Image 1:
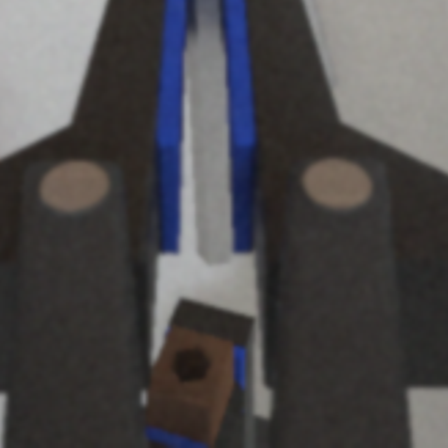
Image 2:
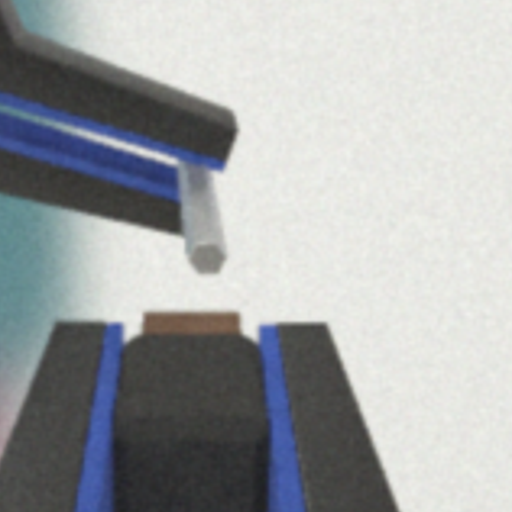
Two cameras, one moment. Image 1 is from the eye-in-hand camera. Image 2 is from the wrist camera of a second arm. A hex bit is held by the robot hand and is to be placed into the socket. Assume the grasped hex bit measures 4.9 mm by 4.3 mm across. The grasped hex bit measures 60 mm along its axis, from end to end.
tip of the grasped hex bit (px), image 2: [207, 258]
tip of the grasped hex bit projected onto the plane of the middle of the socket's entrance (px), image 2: [209, 323]
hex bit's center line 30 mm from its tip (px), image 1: [207, 43]
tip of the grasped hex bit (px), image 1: [217, 253]
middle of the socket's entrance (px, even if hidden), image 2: [191, 348]
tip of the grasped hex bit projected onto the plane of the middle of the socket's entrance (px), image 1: [215, 357]
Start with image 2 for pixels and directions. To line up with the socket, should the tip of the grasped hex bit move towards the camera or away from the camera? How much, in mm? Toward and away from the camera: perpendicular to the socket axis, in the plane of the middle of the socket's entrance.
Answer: away, 2.8 mm
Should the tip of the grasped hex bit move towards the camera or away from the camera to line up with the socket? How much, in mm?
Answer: away, 2.8 mm
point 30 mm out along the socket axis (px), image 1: [191, 164]
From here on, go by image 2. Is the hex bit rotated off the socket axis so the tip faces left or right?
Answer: right
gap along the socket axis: 16.4 mm
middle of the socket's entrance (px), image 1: [190, 362]
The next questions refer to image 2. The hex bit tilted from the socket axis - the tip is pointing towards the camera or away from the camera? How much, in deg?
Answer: towards, 2°
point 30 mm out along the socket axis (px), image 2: [192, 236]
